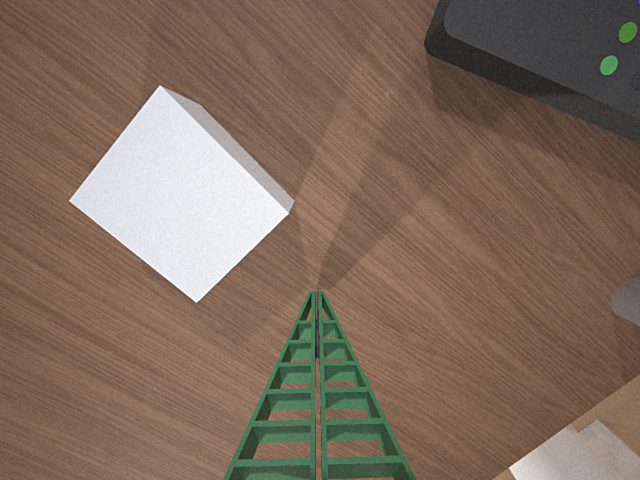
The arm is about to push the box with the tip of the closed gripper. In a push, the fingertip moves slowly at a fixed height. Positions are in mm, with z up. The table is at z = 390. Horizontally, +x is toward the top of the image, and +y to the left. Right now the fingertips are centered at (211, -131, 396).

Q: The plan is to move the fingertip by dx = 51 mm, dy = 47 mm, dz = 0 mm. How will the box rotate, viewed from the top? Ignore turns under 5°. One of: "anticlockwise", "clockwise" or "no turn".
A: no turn

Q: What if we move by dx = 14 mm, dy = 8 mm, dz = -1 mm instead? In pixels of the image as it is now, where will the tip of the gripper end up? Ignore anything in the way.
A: (302, 274)

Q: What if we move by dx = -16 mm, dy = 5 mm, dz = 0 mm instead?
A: (308, 321)
